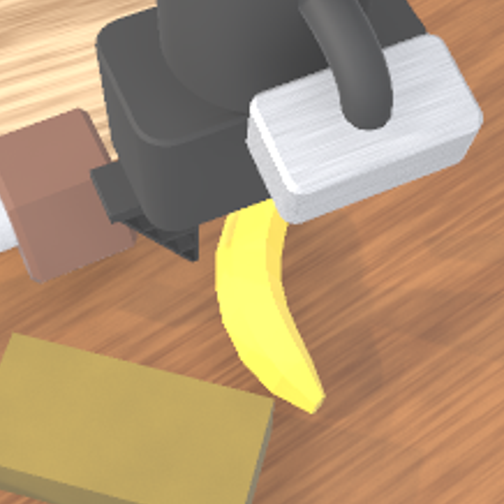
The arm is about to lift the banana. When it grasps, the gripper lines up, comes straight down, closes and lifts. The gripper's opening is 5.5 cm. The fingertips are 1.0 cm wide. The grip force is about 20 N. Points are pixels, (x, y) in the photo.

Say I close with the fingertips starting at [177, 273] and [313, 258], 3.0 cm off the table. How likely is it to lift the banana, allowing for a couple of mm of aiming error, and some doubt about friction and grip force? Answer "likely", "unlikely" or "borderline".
unlikely
